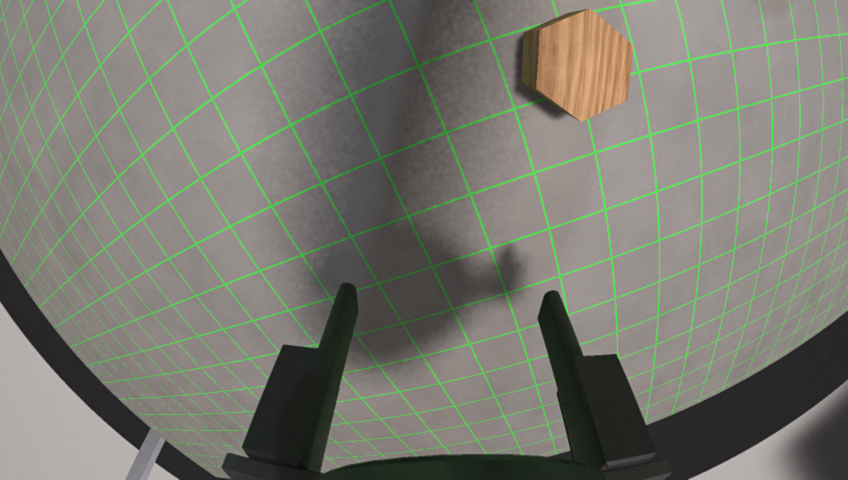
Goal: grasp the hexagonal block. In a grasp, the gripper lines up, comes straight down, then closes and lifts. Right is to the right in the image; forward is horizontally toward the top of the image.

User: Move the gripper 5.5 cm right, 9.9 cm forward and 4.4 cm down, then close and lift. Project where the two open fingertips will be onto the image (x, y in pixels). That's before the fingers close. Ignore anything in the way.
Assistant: [489, 49] and [648, 76]

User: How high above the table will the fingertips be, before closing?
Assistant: 1.9 cm

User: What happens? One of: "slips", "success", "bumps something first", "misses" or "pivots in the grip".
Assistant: success

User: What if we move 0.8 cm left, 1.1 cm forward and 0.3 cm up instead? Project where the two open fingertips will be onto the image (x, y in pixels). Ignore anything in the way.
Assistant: [333, 282] and [527, 290]

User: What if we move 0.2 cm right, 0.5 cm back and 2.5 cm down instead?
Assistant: [371, 274] and [530, 280]

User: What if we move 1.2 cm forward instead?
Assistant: [354, 277] and [545, 284]

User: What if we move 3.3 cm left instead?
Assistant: [286, 295] and [464, 306]

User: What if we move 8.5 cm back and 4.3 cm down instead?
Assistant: [383, 356] and [501, 360]

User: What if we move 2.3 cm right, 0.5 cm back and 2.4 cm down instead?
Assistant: [413, 277] and [569, 282]

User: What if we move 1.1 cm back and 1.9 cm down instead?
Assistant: [366, 291] and [528, 297]

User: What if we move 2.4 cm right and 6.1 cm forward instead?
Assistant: [411, 159] and [626, 176]
